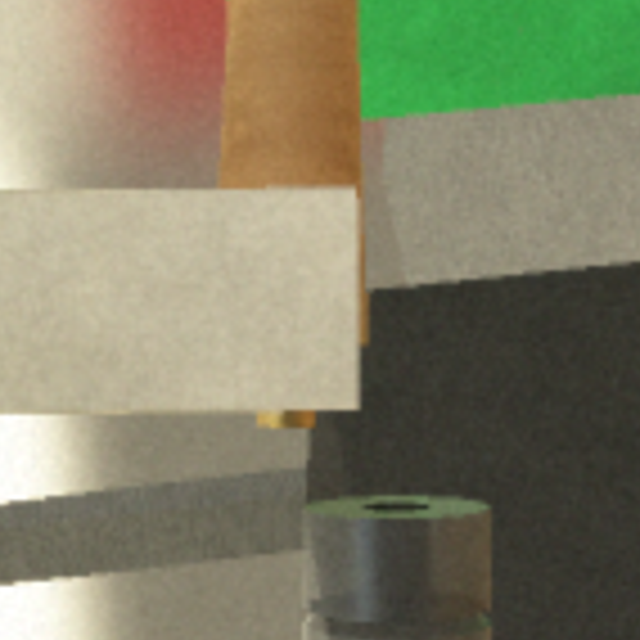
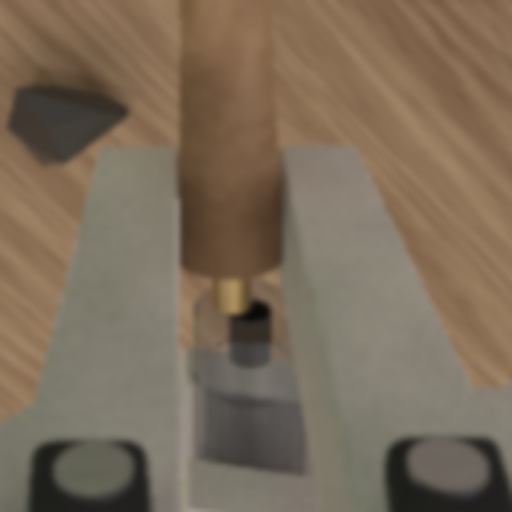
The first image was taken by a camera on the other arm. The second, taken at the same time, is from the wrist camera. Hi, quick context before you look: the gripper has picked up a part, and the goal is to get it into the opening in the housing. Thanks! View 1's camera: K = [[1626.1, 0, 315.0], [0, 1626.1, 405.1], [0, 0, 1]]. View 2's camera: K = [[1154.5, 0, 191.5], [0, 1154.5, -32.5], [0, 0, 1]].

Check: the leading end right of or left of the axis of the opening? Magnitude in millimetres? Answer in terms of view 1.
left, 7.3 mm

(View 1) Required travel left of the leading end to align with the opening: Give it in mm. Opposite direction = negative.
-7.3

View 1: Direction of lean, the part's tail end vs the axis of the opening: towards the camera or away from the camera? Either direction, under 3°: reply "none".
none

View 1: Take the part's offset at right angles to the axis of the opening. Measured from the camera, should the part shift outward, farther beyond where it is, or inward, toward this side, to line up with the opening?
Inward

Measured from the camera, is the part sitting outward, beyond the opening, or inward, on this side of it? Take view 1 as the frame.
Outward
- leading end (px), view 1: [285, 426]
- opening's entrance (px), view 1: [395, 506]
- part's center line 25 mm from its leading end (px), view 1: [292, 55]
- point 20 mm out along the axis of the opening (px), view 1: [393, 204]
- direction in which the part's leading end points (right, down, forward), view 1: [-0.02, 1.00, 0.03]
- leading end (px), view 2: [231, 304]
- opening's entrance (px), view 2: [250, 310]
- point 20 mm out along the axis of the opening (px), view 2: [253, 138]
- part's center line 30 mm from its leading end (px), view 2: [226, 16]
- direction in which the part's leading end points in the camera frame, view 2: [0.03, 0.97, 0.24]
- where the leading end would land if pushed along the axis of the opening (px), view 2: [231, 350]
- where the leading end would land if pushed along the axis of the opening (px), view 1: [286, 503]
